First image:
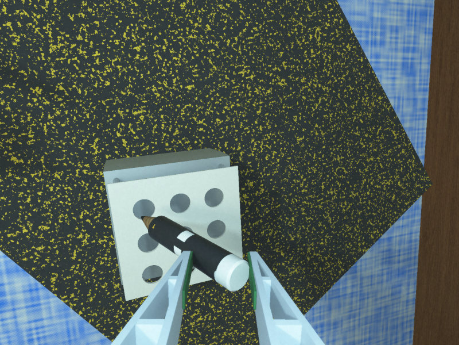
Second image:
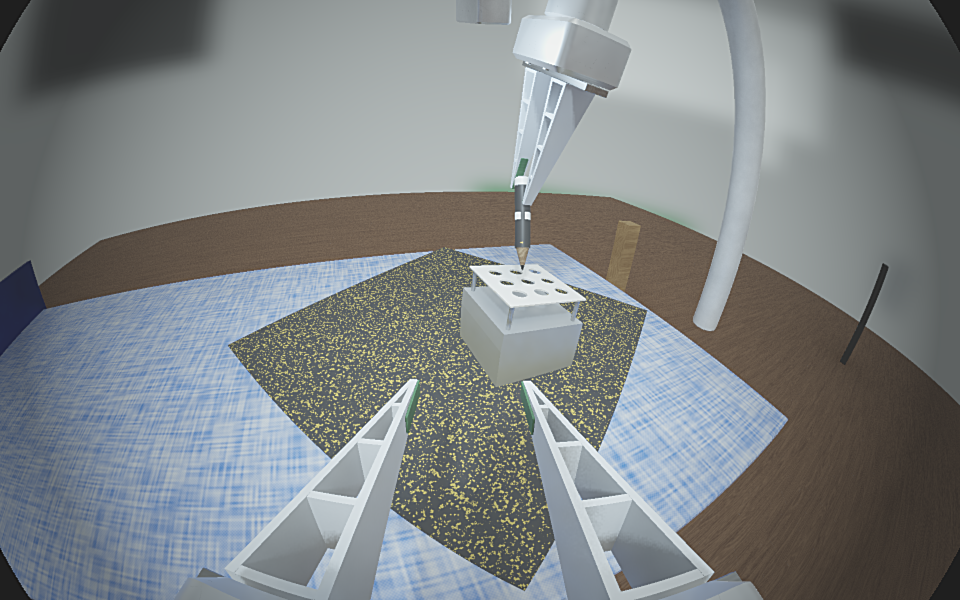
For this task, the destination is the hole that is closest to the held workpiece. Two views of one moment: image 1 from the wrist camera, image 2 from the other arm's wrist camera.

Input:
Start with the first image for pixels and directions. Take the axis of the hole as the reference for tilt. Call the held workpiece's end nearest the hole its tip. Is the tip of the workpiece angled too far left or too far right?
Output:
Too far left

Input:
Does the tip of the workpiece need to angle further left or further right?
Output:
Further right

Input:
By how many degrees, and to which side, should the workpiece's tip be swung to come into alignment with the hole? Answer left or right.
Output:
23.3 degrees, right

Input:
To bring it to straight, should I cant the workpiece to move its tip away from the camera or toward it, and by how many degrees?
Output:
Tip away from the camera, 5.4°

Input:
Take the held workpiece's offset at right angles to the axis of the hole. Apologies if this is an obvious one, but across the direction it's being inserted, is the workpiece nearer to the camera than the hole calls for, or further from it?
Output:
nearer

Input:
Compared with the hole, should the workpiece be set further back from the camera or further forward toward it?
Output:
Further back

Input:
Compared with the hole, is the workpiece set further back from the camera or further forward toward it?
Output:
Further forward

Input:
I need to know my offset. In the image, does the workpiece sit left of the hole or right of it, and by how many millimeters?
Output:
Left of it, 2 mm

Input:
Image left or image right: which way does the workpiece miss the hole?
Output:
Image left
